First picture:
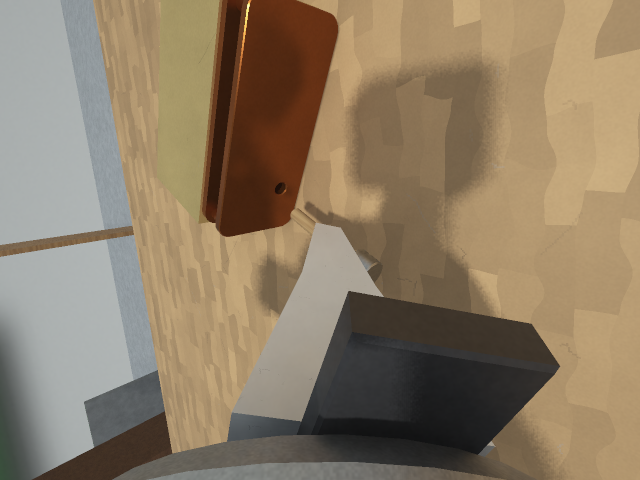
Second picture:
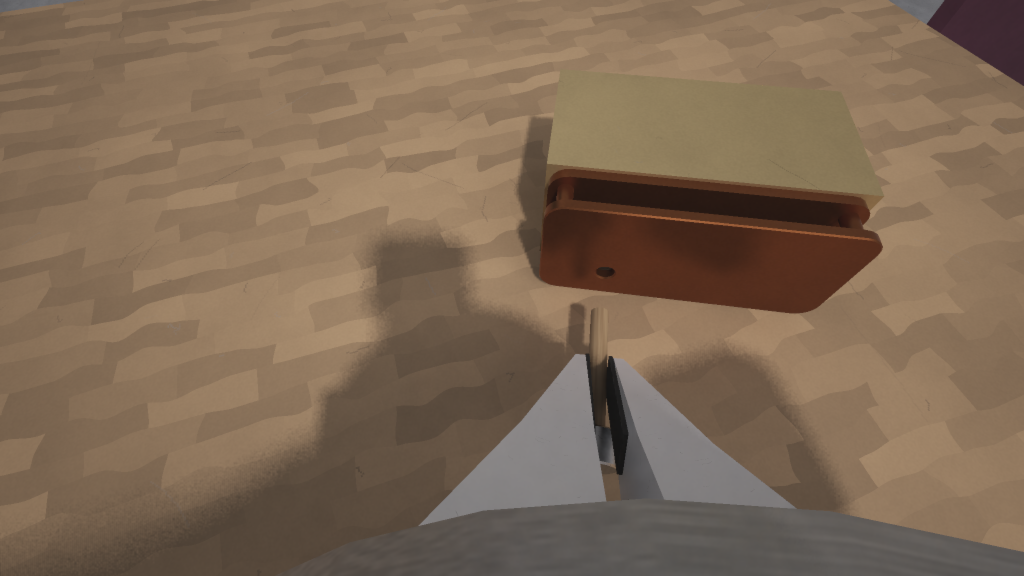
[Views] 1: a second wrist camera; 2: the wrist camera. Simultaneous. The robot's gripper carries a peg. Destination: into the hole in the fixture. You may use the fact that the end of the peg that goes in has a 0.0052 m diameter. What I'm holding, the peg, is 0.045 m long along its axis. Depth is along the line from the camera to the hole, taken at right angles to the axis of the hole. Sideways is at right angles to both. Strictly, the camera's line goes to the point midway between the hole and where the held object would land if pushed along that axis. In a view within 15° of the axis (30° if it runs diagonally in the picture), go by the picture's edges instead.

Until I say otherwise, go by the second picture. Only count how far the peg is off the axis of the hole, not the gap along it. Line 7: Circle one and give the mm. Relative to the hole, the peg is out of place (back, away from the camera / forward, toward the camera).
Forward, toward the camera, 6 mm

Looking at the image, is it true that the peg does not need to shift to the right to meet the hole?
No
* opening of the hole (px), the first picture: (281, 188)
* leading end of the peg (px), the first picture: (295, 213)
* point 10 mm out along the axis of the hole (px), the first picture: (294, 199)
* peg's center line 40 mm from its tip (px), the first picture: (361, 268)
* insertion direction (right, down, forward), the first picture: [-0.65, -0.53, 0.54]
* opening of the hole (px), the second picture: (605, 273)
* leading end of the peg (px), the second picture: (599, 311)
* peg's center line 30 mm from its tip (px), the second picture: (595, 408)
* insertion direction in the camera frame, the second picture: [0.14, -0.84, 0.53]
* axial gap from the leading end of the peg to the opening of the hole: 18 mm
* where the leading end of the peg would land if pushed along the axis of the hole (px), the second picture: (601, 263)
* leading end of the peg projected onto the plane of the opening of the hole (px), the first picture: (270, 193)

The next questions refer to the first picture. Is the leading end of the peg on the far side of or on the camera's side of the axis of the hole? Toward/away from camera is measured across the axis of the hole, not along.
camera's side
